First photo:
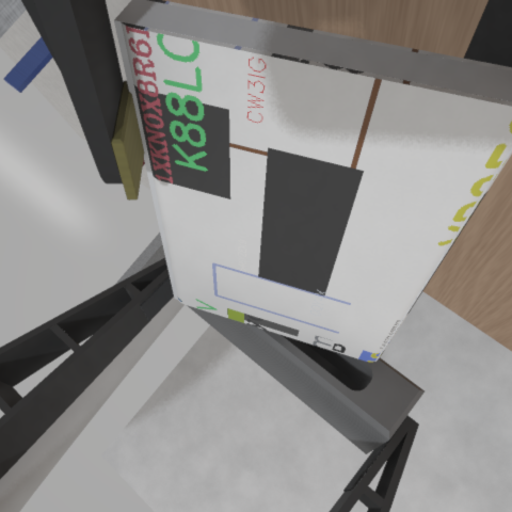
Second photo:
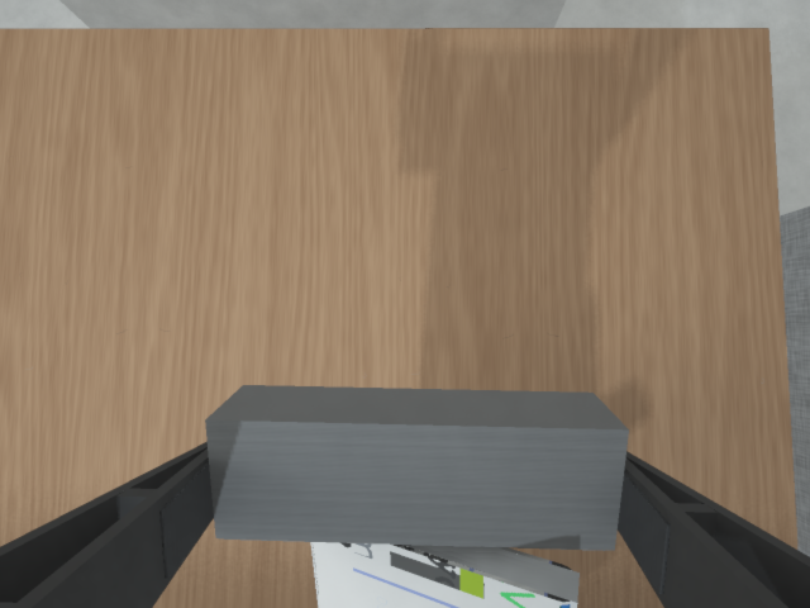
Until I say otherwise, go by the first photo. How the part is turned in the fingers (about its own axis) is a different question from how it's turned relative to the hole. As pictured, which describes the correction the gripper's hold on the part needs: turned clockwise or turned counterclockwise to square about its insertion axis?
It needs to be turned counterclockwise.
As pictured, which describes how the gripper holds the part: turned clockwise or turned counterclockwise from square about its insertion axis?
It's held turned clockwise from square.
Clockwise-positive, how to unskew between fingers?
-20°
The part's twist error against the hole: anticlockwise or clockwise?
The twist error is anticlockwise.
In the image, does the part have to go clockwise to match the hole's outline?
Yes.
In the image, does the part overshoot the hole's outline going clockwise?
No.
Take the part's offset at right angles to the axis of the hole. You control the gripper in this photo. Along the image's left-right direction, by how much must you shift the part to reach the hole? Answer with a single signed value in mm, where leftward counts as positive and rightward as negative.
-1.6 mm
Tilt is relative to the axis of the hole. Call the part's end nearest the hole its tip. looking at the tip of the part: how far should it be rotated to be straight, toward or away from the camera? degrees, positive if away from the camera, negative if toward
+5°
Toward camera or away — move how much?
2.4 mm away from the camera.
